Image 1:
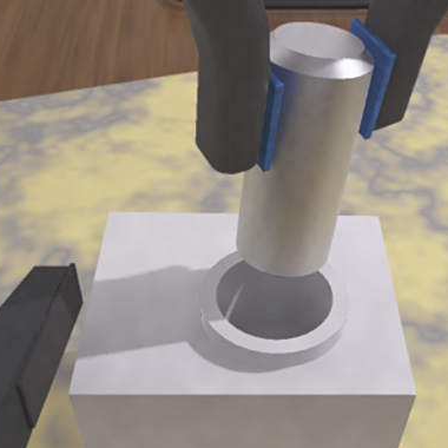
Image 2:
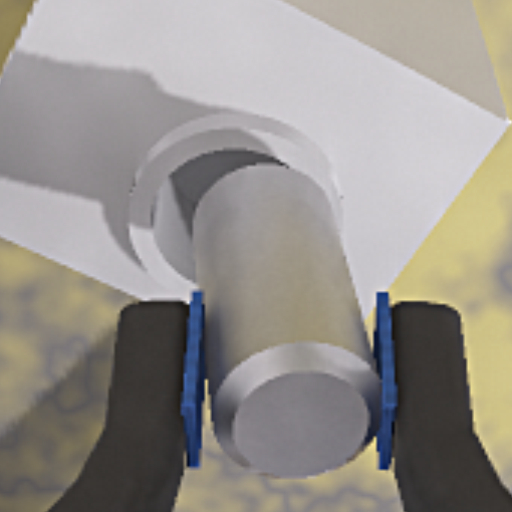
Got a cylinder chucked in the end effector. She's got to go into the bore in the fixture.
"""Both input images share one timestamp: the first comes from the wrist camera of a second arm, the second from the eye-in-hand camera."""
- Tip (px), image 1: (281, 254)
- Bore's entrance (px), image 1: (274, 294)
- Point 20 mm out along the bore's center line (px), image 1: (280, 212)
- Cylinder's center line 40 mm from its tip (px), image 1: (318, 46)
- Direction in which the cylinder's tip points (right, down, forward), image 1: [-0.13, 0.75, 0.65]
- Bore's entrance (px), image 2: (235, 223)
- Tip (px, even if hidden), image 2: (261, 219)
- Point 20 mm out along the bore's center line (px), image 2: (229, 313)
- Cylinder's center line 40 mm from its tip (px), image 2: (300, 419)
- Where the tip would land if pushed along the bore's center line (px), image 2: (262, 196)
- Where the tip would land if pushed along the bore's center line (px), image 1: (279, 274)
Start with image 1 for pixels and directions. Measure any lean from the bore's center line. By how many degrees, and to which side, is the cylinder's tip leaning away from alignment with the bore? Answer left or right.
5 degrees, left
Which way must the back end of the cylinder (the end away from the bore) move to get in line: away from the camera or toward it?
Toward it
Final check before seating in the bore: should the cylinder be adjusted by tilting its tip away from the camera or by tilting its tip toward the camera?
It should be adjusted by tilting its tip 5° away from the camera.
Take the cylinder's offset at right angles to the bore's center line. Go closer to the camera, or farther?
Closer.
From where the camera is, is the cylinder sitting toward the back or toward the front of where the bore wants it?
back
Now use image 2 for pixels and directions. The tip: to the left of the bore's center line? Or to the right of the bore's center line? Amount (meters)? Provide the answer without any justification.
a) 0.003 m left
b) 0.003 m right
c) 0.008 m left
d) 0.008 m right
b
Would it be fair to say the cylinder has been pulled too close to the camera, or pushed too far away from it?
pulled
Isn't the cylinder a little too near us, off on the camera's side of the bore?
Yes
